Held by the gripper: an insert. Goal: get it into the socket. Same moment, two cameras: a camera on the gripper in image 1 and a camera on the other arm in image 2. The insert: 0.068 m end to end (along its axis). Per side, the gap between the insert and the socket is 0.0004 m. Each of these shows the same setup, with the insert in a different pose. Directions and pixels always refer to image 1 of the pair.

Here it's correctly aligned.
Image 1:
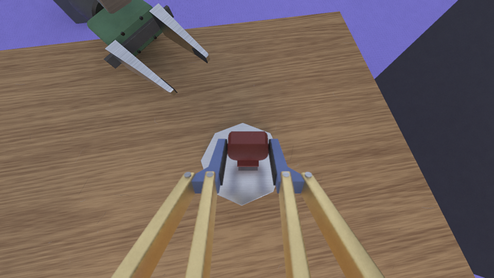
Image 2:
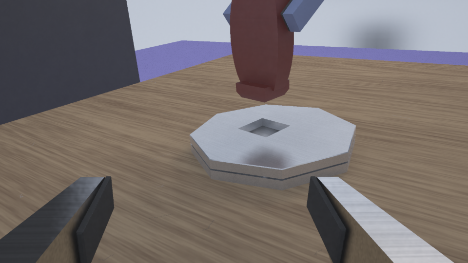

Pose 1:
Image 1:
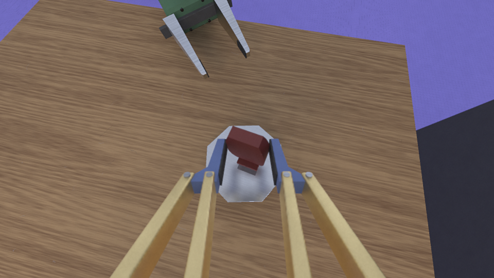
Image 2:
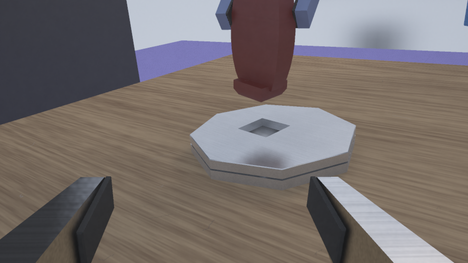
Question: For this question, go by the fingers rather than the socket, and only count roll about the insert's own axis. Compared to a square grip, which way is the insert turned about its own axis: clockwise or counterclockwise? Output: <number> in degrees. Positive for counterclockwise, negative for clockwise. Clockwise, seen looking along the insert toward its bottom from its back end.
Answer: -22
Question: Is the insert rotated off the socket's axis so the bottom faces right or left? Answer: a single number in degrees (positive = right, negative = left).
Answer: 5
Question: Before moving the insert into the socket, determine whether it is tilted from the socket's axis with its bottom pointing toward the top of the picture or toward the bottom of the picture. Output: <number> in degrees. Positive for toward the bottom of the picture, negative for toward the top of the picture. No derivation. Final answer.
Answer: 3
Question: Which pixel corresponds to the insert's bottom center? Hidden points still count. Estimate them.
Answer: [251, 158]
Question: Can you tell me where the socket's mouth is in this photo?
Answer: [249, 163]
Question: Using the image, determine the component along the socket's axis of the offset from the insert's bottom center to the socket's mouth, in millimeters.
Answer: 22.8

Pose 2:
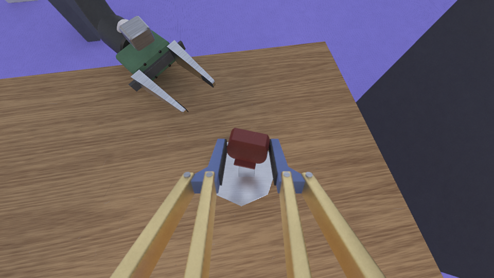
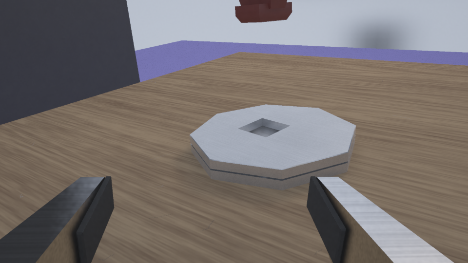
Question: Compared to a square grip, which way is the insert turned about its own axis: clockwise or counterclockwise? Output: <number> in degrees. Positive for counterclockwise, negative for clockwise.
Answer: -12
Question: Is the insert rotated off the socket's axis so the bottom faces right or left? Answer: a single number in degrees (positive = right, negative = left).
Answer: -3
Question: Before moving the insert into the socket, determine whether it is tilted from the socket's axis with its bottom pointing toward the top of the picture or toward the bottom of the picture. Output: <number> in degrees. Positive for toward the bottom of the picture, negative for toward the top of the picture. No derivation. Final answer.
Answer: -2
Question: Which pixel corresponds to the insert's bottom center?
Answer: [246, 158]
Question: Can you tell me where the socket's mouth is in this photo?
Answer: [246, 168]
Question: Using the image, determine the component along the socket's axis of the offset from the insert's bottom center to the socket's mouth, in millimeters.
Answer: 67.4

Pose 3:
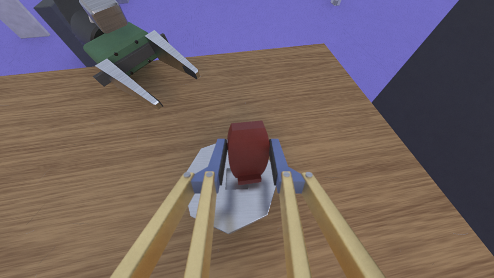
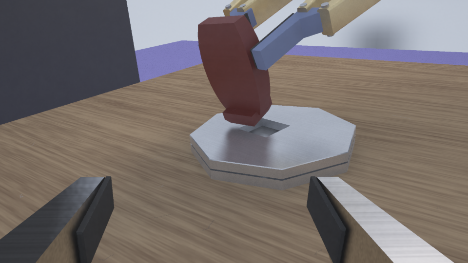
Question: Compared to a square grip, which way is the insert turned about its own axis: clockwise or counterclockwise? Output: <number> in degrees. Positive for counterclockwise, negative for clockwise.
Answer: 9
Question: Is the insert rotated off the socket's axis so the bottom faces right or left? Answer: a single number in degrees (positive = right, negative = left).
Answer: -2
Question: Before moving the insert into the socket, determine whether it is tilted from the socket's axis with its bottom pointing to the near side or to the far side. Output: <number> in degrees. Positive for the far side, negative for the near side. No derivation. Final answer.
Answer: -17
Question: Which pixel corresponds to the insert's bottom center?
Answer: [248, 176]
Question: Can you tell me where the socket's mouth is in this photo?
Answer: [237, 178]
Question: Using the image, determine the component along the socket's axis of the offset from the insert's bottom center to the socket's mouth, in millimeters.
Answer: 5.1
